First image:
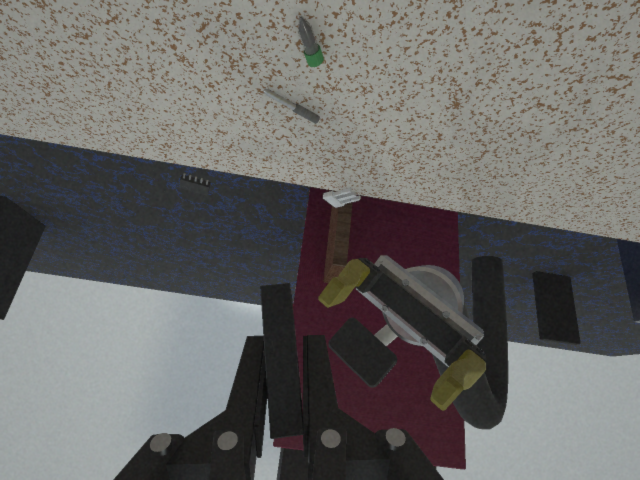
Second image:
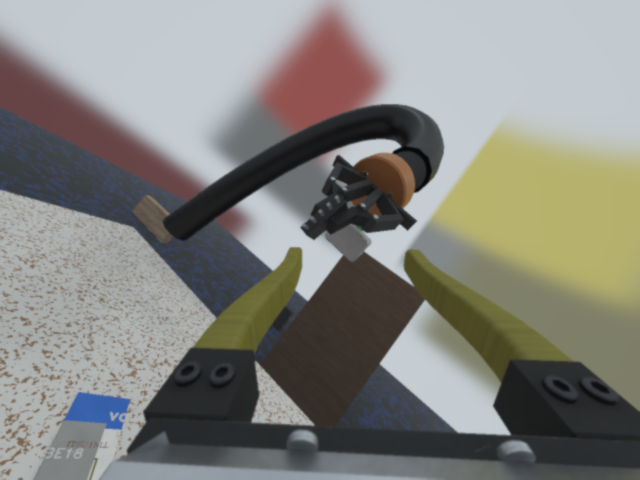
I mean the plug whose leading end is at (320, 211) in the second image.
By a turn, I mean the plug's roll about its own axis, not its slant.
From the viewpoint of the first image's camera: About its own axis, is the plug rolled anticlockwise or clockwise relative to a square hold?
anticlockwise
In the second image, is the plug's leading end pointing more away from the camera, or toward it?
toward
